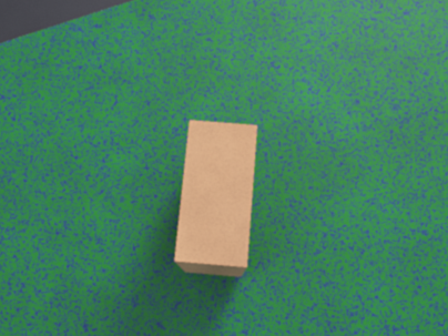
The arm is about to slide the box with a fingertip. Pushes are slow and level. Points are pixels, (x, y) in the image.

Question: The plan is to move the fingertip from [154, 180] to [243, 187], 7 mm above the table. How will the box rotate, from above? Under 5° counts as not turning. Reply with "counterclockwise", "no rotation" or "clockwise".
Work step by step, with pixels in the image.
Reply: In the image, it goes mostly right.
The center of mass is at [217, 205]. Projected to the push's height, it's at [217, 214].
The push's line passes above the center of mass.
Pushing right, above the center of mass, turns it clockwise.
Answer: clockwise
